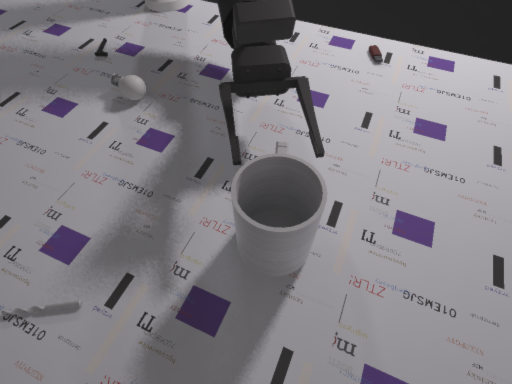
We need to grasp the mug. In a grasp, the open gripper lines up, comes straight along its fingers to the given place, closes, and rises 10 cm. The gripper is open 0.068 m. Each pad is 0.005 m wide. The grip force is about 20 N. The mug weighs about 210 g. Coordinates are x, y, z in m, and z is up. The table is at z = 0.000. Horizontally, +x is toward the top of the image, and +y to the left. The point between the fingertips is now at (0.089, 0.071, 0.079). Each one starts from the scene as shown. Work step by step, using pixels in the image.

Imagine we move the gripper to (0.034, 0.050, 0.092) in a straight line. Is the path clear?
Path of the gripper's tip: (279, 159) to (311, 204)
Height above the table: 0.079 m to 0.092 m
After 0.013 m, a finger hits the mug at (245, 173).
Answer: No.

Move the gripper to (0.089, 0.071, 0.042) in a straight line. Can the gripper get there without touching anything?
Path of the gripper's tip: (279, 159) to (277, 184)
Height above the table: 0.079 m to 0.042 m
Nothing is in the way.
Answer: Yes

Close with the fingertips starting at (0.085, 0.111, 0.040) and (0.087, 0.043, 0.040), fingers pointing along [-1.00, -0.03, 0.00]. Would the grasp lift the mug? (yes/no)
Open fingertips: (236, 189) and (305, 187)
Their height above the table: 0.040 m
Way in: clear.
The fingers overlap it by 0.028 m from their tips.
Width at the pads: 0.011 m
Once gripped, the pads press on it head-on.
Weight: about 210 g
Center of mass: (276, 216)
The pads can hold that.
Answer: yes

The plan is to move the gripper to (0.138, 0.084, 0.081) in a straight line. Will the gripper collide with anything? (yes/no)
Path of the gripper's tip: (279, 159) to (264, 120)
Height above the table: 0.079 m to 0.081 m
Nothing is in the way.
Answer: no
